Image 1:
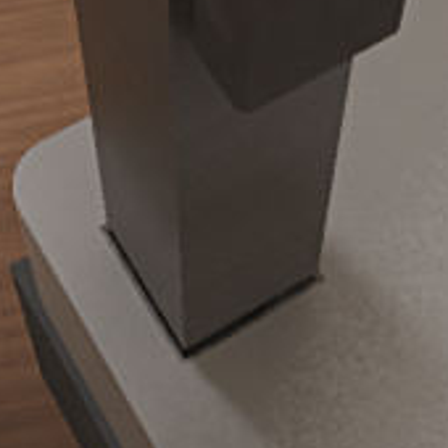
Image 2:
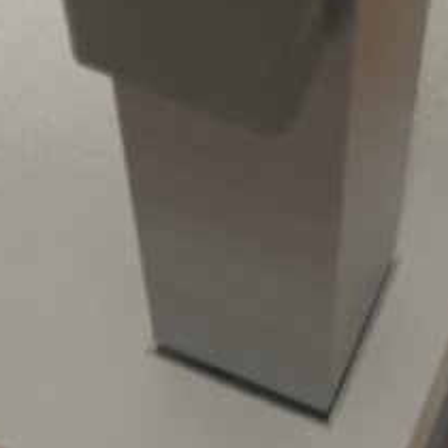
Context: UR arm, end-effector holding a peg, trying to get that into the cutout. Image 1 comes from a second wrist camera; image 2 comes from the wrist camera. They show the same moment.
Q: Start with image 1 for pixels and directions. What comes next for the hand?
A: It's lined up and straight, so push it straight in.
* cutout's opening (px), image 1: (211, 253)
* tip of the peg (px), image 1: (211, 245)
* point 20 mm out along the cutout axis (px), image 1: (212, 199)
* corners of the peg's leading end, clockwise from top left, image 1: (106, 221), (236, 149), (318, 270), (184, 349)
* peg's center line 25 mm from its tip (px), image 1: (211, 174)
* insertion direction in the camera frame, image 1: [0.00, 0.56, 0.83]
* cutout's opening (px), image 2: (276, 302)
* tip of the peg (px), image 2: (276, 293)
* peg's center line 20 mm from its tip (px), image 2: (276, 226)
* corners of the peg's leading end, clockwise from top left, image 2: (229, 183), (395, 248), (327, 412), (153, 340)
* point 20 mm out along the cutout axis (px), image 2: (276, 236)
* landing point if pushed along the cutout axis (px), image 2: (276, 302)
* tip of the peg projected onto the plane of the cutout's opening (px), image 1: (211, 253)
